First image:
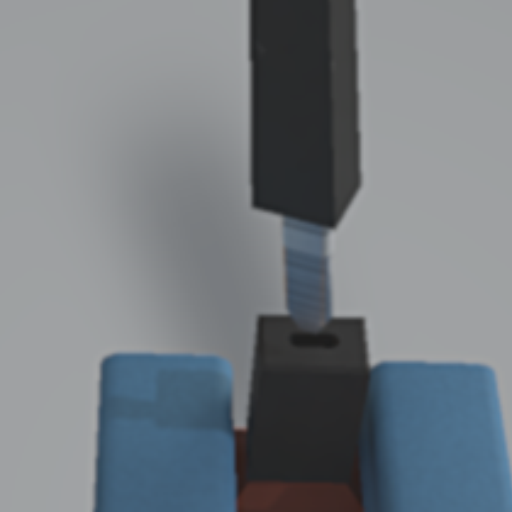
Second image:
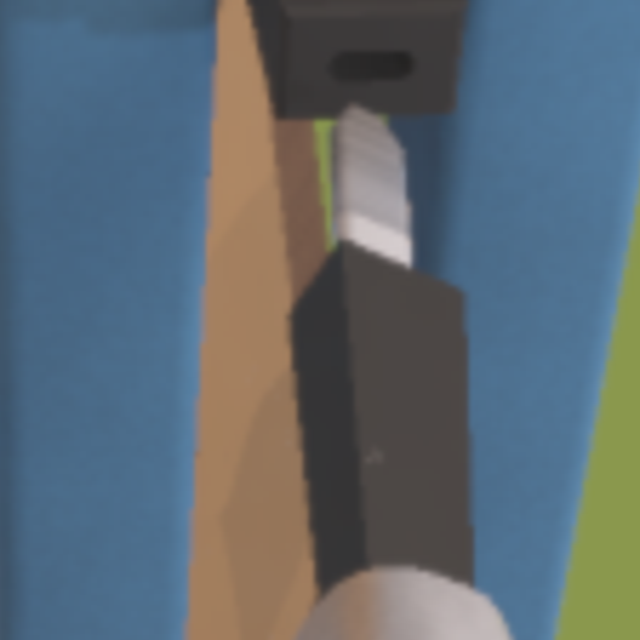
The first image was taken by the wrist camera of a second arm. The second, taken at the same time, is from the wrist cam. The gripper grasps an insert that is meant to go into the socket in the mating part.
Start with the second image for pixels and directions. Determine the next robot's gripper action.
Tilt the insert's rear end 7 degrees right, pivoting on its leading end. Twist it 26 degrees counterclockwise, as seen from its rear end. Move the insert 1.0 mm right and 0.8 mm toward the camera. Then guide it straight in.
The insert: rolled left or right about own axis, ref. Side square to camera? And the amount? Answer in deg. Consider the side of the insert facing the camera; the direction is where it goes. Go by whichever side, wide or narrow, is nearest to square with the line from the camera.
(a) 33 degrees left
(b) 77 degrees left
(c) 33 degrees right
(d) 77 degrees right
c
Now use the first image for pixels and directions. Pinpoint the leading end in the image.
(309, 328)
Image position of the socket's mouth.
(314, 340)
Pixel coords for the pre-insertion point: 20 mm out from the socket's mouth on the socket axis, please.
(344, 134)
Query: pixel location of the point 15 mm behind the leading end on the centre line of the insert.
(306, 177)
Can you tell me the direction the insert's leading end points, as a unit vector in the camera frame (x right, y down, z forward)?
[0.04, 0.58, 0.81]
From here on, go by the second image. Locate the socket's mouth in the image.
(371, 66)
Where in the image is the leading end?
(363, 117)
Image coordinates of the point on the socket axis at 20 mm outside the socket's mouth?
(445, 342)
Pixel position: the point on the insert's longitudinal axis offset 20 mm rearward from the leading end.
(383, 404)
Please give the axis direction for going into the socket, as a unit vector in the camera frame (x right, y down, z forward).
[-0.17, -0.80, 0.57]
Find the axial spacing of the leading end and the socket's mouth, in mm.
2.4
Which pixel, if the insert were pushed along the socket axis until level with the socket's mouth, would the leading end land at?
(355, 86)
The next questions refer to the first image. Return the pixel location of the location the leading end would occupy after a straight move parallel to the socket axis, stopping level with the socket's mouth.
(306, 349)
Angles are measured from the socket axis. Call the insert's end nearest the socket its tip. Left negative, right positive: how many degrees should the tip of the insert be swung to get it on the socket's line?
-7°
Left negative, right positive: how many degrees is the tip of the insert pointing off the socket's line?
7°
